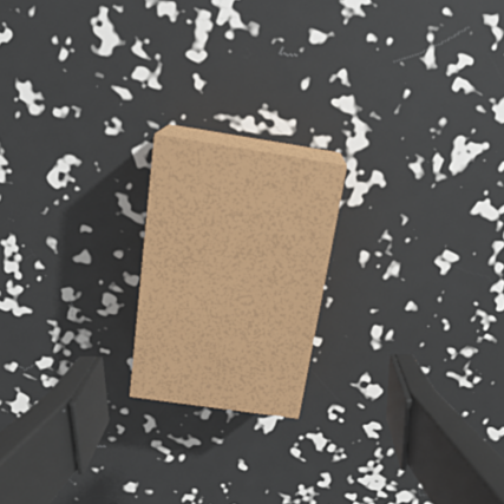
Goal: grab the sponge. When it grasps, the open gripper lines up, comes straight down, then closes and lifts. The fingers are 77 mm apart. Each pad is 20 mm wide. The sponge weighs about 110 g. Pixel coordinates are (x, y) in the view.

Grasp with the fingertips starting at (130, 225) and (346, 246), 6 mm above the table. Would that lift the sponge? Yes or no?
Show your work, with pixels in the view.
Way in: clear.
The fingers overlap it by 20 mm from their tips.
Width at the pads: 60 mm
Once gripped, the pads press on it head-on.
Weight: about 110 g
Center of mass: (235, 274), 12 mm horizontally from the middle of where it's gripped
The pads can hold that.
Answer: Yes
